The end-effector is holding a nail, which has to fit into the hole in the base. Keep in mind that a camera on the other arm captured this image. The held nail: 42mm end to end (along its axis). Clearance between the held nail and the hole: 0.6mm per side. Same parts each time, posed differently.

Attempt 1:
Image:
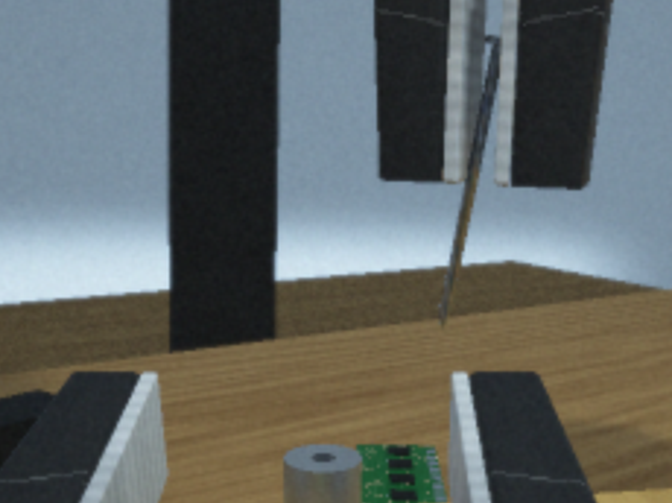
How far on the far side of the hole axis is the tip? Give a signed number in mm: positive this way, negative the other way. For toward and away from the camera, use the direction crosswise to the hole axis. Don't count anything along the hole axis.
22.1
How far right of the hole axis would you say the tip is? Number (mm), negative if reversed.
15.4
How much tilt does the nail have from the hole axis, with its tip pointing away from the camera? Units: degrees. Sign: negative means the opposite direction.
3
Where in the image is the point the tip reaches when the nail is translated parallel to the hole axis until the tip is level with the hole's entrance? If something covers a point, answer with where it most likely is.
(438, 408)
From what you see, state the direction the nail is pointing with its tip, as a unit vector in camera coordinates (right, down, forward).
[-0.18, 0.97, 0.19]

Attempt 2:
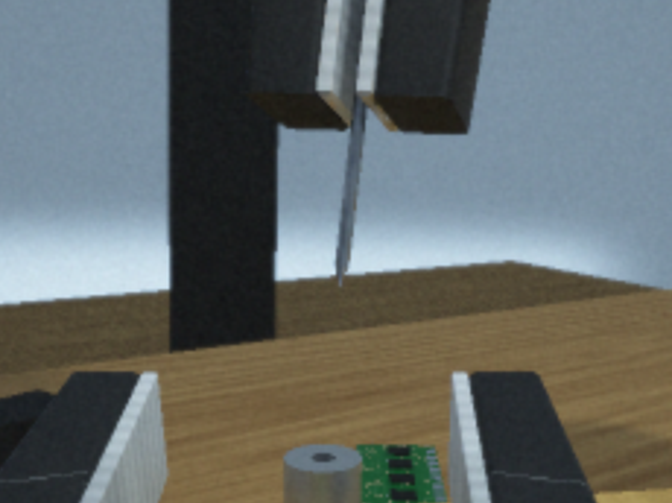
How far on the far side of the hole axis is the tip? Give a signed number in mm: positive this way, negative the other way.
0.5
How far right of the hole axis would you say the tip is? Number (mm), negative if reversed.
1.6
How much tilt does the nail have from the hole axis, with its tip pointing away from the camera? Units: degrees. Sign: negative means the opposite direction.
-16
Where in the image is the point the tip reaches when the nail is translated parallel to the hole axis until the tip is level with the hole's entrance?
(335, 456)
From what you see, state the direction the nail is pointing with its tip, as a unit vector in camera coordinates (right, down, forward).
[-0.11, 0.99, -0.13]

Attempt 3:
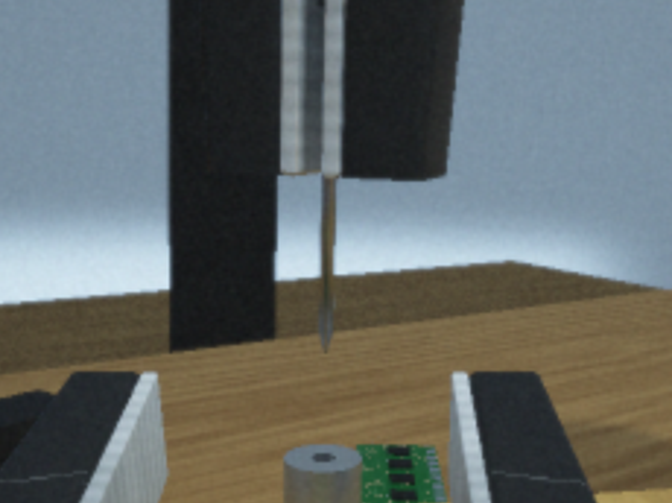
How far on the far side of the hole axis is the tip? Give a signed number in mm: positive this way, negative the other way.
0.0
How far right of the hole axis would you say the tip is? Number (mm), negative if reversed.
0.0
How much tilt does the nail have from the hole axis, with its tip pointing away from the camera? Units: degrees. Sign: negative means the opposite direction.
0
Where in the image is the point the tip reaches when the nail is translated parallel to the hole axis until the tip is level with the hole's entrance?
(323, 457)
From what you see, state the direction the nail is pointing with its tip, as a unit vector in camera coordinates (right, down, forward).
[-0.03, 0.99, 0.14]

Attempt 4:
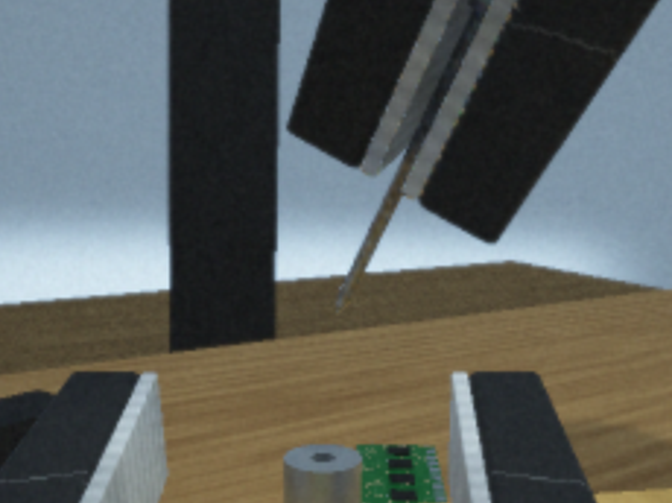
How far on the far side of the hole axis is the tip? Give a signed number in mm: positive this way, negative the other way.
1.2
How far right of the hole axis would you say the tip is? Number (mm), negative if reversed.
1.3
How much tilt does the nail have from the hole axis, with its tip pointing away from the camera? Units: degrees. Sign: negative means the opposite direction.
25
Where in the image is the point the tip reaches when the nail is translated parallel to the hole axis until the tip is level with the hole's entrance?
(333, 454)
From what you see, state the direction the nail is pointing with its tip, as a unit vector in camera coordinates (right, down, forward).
[-0.38, 0.78, 0.50]

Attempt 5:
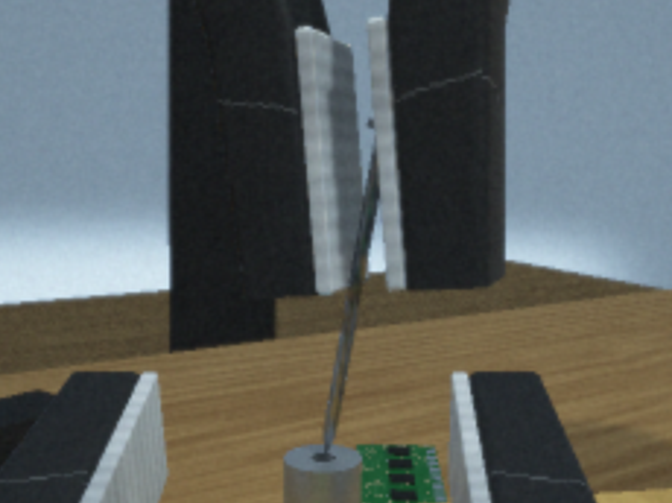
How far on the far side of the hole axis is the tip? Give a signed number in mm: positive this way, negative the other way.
1.0
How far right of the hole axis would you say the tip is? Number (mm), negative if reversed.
0.4
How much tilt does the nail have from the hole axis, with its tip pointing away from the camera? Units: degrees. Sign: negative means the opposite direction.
6
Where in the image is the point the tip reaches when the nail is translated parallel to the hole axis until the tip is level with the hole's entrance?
(325, 454)
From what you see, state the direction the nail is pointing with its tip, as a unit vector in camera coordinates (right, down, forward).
[-0.18, 0.95, 0.24]

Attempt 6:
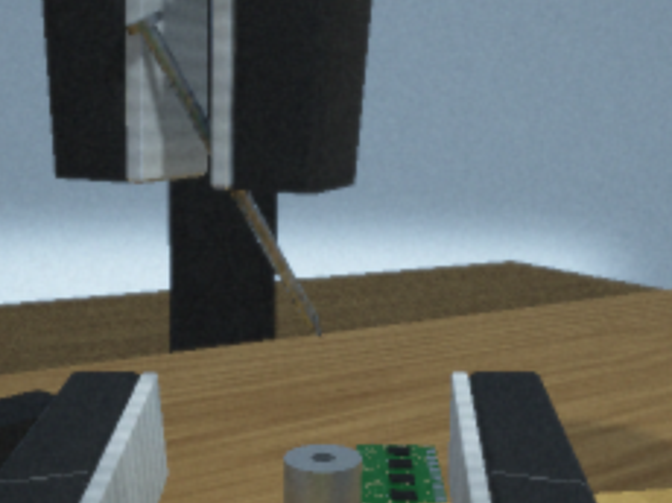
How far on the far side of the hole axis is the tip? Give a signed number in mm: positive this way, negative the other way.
-0.7
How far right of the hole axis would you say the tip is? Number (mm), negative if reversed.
-0.5
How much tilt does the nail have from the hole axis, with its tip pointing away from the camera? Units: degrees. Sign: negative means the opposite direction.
18
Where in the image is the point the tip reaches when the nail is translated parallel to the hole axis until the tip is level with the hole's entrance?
(318, 459)
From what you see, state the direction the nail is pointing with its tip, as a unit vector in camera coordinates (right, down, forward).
[0.41, 0.81, 0.42]

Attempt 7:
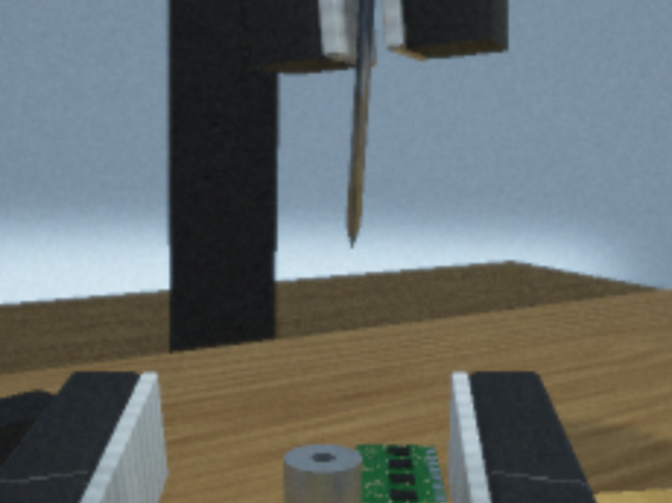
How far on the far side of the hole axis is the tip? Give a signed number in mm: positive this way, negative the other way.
-0.8
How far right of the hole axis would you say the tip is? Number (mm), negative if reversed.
2.9
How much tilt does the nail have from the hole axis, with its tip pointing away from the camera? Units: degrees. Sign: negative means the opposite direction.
1
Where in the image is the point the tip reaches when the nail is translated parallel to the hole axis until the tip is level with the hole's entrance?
(346, 460)
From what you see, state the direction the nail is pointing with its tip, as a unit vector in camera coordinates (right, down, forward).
[-0.07, 0.98, 0.17]

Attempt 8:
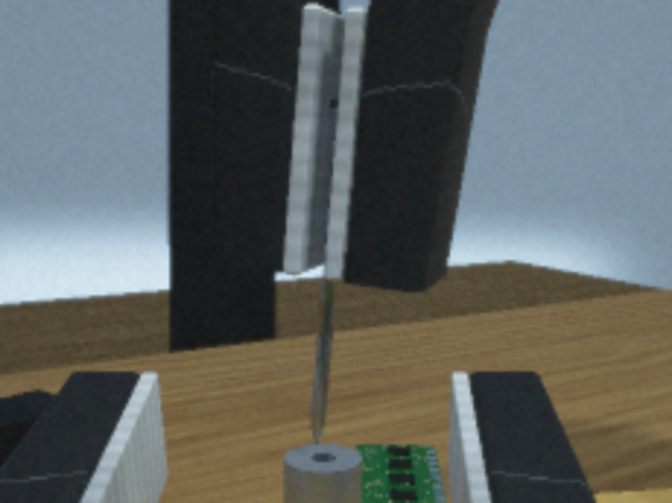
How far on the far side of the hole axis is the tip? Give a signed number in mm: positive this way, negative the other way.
-0.4
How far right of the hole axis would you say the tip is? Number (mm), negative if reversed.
-0.9
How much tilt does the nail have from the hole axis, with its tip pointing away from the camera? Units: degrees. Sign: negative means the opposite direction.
1
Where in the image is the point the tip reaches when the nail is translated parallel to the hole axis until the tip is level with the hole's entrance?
(315, 458)
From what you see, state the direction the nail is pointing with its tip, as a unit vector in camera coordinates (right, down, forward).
[-0.09, 0.98, 0.15]
